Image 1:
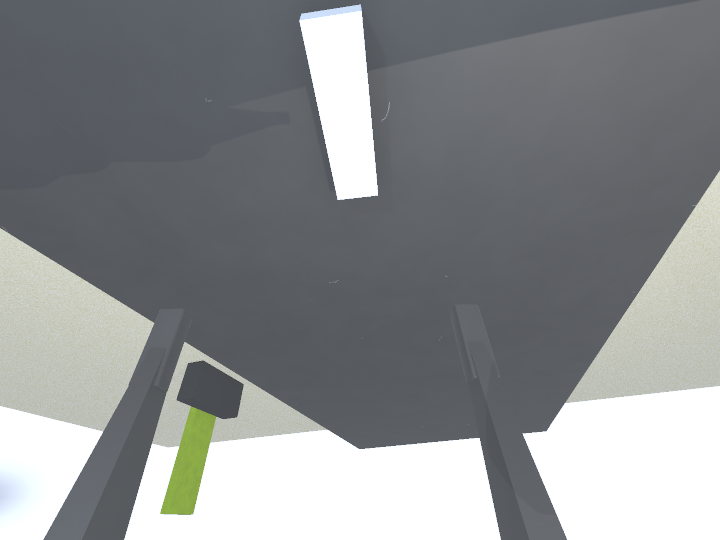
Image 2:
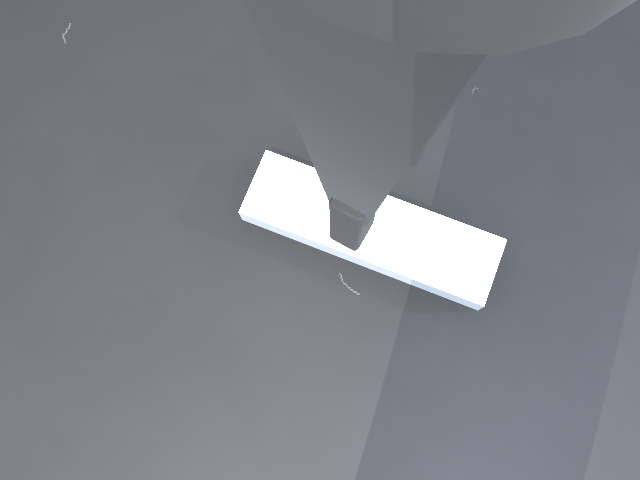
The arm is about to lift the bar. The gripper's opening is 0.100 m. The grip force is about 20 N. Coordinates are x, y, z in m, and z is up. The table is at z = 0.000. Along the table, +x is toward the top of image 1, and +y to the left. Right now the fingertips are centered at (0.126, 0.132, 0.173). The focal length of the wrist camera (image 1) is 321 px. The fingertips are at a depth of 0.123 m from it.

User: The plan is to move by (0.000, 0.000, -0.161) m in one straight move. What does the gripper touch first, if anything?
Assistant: Nothing

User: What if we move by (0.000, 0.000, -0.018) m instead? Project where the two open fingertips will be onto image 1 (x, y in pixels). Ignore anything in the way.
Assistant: (202, 276) and (442, 274)

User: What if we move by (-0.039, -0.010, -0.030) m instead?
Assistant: (255, 303) and (441, 300)

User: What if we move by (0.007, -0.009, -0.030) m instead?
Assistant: (225, 243) and (460, 241)
